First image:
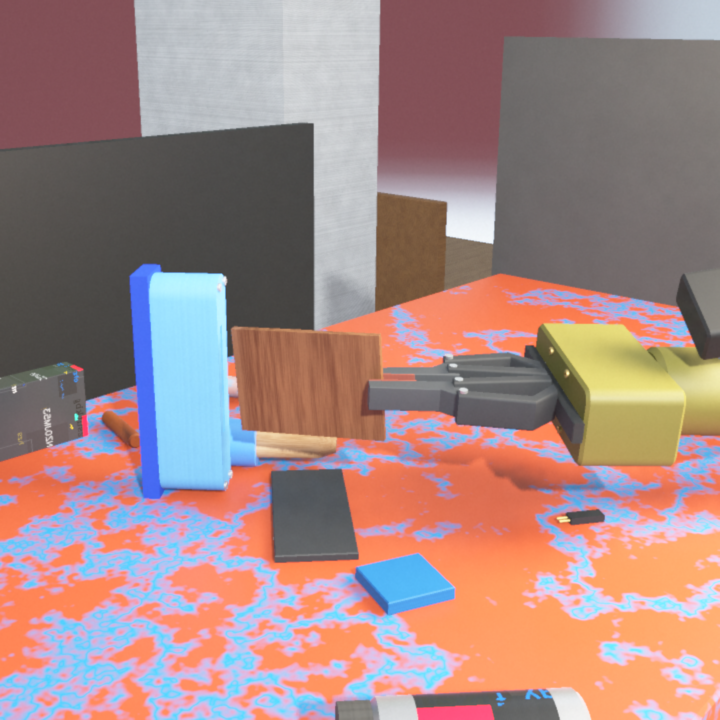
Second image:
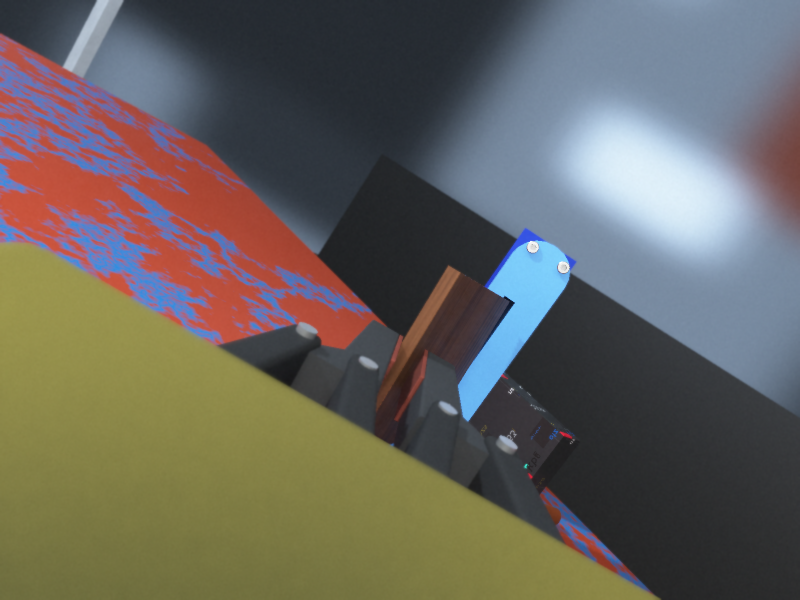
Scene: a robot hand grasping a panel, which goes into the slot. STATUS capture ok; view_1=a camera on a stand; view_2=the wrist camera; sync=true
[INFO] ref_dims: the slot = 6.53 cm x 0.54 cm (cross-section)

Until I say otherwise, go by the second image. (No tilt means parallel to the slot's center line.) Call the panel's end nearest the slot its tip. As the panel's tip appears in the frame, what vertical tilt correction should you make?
Tip tilted up

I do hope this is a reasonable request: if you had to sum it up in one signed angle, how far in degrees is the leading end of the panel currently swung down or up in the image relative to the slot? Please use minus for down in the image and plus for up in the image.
-10°

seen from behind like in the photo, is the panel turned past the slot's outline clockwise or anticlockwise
anticlockwise

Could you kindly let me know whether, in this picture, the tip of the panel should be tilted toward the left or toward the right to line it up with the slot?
The tip should be tilted toward the left.

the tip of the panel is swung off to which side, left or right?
right

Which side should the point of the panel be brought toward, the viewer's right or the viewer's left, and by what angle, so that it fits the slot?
The viewer's left, 10°
